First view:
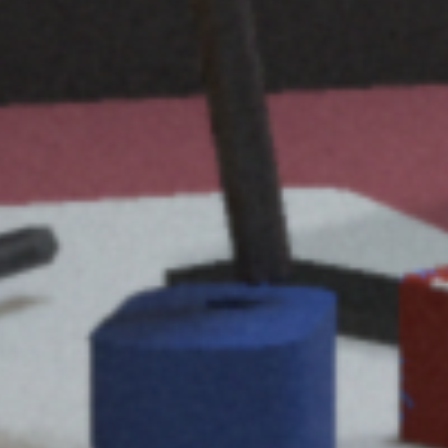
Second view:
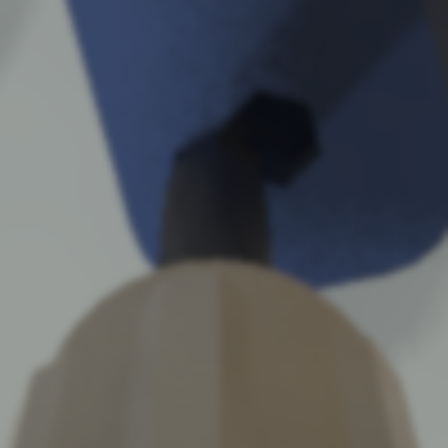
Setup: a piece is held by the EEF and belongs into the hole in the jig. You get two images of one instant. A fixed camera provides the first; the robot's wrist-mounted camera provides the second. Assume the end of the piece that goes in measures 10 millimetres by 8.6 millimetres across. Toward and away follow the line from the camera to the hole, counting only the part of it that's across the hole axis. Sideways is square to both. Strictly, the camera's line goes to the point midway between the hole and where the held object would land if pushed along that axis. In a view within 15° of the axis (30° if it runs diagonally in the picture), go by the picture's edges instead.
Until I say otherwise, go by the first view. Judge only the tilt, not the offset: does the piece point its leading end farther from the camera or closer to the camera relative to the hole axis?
closer

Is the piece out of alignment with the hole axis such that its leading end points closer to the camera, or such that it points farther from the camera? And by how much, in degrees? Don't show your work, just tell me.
2° closer

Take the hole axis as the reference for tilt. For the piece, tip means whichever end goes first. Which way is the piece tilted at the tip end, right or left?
Right

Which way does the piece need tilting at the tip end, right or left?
Left

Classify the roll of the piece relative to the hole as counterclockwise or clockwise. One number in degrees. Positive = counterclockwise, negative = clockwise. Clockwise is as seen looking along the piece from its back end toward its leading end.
-16
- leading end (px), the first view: (266, 280)
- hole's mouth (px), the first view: (230, 303)
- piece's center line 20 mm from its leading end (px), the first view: (247, 166)
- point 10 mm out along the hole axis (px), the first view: (230, 246)
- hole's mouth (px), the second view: (271, 139)
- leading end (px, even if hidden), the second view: (215, 175)
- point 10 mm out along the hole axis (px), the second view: (259, 165)
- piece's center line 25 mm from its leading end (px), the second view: (215, 241)
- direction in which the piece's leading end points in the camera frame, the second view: [0.02, -0.15, 0.99]
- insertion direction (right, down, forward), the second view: [0.17, -0.19, 0.97]
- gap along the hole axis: 3.8 mm
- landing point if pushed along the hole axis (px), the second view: (220, 165)
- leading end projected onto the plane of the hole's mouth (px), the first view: (266, 302)
